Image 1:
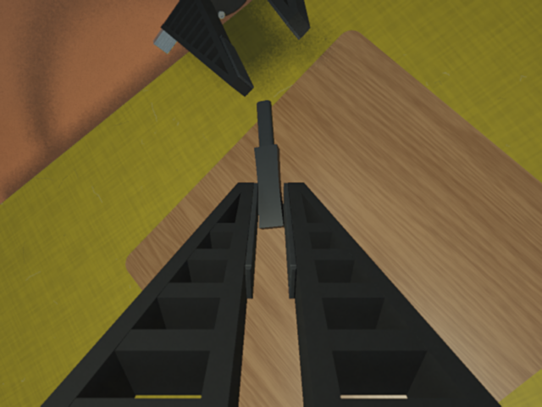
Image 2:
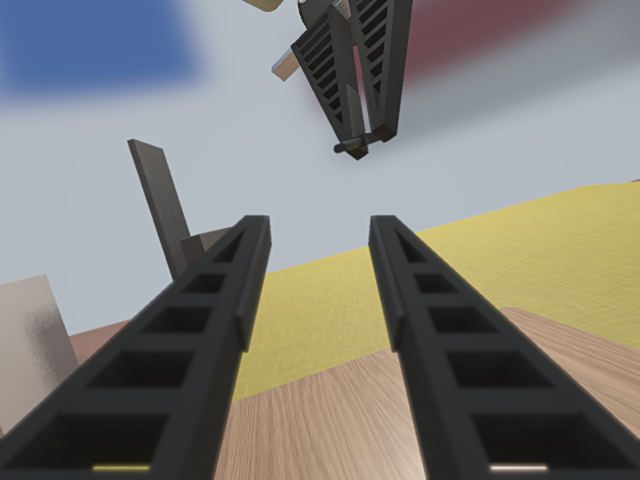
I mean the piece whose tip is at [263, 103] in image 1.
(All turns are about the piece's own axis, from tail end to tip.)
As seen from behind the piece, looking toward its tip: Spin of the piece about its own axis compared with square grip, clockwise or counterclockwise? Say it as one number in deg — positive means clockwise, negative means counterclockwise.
-13
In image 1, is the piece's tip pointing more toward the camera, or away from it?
away
